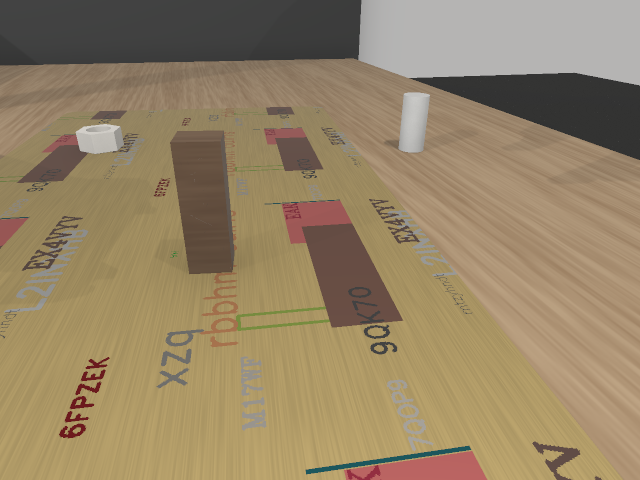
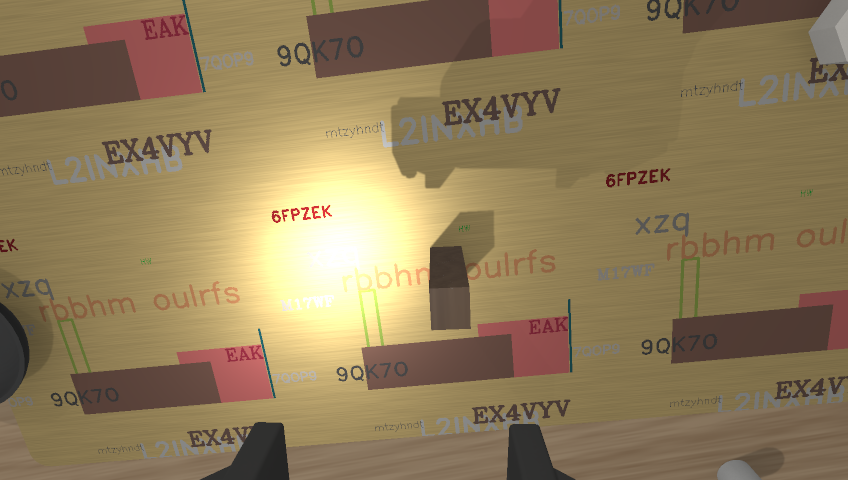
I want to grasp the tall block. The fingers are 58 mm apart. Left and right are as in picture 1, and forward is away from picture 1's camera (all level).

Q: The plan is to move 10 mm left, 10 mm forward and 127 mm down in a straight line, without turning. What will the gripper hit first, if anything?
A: Nothing
